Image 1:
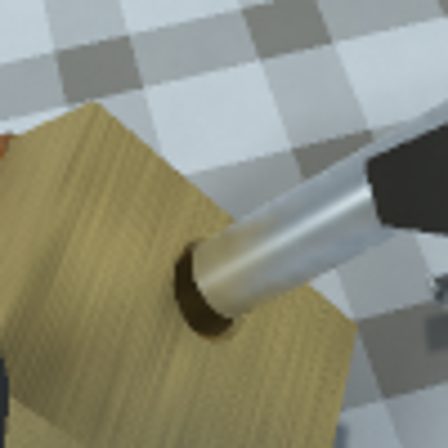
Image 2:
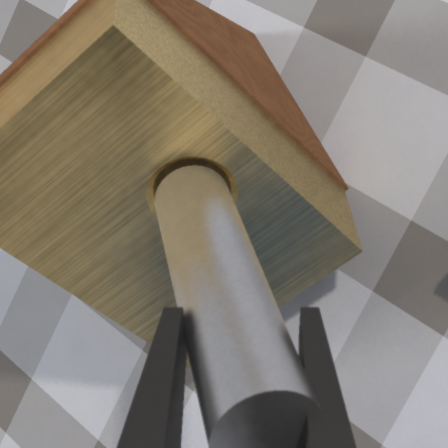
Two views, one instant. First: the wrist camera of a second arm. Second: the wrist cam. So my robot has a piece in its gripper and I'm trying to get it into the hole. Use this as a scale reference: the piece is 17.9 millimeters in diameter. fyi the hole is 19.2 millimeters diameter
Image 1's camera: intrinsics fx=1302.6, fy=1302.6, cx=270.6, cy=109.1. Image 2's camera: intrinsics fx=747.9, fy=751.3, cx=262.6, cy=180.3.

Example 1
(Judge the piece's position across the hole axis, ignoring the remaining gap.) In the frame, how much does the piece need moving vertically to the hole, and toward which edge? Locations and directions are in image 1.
1 mm, toward the bottom edge
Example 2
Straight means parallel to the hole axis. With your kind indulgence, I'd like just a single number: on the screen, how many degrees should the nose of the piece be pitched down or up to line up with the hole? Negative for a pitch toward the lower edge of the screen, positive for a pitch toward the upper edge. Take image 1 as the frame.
+11°
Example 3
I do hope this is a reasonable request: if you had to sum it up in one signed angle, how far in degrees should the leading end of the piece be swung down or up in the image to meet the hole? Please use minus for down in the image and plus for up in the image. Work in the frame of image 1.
+11°
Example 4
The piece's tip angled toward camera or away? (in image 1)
toward
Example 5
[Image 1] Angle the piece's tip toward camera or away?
away
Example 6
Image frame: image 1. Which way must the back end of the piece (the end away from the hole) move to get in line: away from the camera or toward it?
Toward it
